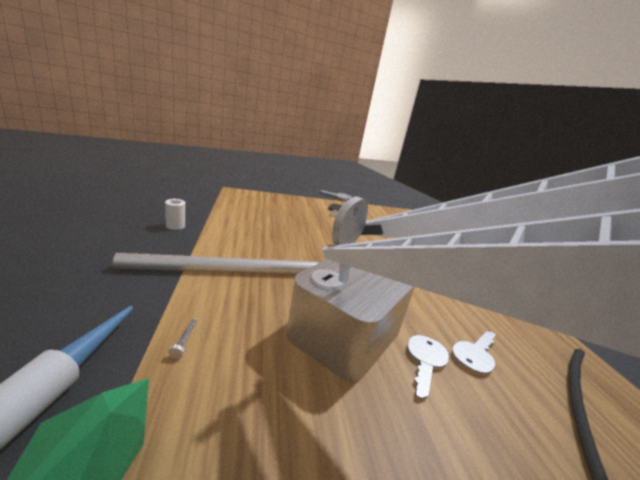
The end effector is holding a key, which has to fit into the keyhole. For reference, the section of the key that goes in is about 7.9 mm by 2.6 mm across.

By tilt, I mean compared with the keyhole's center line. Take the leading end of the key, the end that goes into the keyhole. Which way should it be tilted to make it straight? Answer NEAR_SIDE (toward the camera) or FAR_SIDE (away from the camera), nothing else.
NEAR_SIDE

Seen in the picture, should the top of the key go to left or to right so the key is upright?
right

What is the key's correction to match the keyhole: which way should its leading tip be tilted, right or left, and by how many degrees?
Left, 5.7 degrees

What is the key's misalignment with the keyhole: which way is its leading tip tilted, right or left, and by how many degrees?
Right, 5.7 degrees

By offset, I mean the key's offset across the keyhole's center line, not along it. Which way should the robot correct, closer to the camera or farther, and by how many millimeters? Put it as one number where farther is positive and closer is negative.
+4.7 mm

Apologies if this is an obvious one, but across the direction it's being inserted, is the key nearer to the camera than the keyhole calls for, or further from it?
nearer

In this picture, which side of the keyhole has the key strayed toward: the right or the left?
It has strayed toward the right.

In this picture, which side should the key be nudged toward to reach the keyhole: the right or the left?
It should be nudged toward the left.

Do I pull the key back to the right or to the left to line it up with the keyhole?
left
